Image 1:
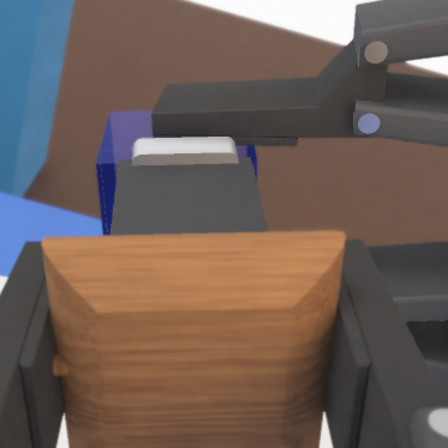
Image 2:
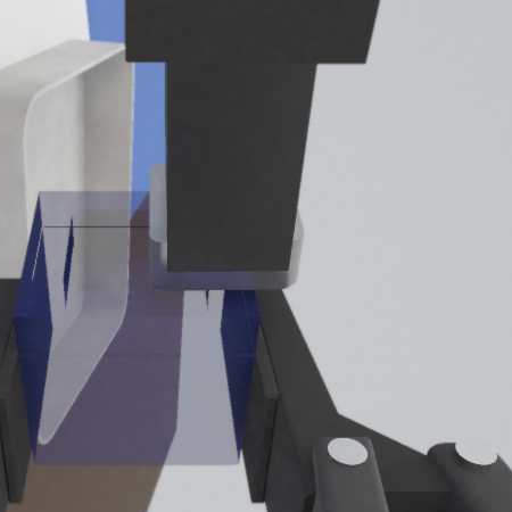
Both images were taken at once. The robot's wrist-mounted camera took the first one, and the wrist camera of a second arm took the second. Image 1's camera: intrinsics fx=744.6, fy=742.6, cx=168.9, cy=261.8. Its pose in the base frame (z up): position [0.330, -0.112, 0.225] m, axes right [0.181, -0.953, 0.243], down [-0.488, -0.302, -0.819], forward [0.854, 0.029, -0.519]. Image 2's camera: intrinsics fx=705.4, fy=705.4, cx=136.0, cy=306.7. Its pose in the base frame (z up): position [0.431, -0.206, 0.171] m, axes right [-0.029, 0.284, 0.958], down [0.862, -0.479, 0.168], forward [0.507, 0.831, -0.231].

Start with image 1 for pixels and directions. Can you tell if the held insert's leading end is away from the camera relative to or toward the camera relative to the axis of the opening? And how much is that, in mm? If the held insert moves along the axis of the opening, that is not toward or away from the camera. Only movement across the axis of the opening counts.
Toward, 13.2 mm
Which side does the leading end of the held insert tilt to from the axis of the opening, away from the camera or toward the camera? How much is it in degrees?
Toward, 2 degrees
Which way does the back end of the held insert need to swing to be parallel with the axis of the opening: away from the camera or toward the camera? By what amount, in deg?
Toward, 2 degrees
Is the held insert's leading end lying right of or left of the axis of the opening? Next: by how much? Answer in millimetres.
Right, 1.0 mm
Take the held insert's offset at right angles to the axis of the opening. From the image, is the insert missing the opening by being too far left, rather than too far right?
No
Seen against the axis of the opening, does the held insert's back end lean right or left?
Right
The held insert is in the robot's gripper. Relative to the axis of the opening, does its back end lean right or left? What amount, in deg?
Right, 2 degrees
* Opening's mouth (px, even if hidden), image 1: (179, 232)
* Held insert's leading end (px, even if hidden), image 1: (184, 181)
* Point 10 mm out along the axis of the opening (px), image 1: (178, 254)
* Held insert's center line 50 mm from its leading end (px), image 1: (191, 319)
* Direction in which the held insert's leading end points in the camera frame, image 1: [-0.01, -0.54, 0.84]
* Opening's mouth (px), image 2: (136, 246)
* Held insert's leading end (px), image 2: (219, 248)
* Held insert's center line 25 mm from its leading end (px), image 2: (227, 98)
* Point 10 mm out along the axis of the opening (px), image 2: (136, 191)
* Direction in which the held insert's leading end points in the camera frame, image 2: [0.03, 0.75, 0.66]
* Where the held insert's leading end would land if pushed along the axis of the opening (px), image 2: (219, 252)
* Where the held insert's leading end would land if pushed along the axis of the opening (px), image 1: (184, 179)
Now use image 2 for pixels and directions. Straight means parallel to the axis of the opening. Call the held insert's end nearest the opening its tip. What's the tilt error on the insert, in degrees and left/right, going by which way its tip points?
2° right
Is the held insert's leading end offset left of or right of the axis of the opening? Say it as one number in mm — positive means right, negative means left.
13.2
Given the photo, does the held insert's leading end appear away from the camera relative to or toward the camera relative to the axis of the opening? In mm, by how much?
Toward, 0.8 mm
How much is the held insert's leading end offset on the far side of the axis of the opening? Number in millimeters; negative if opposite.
-0.8
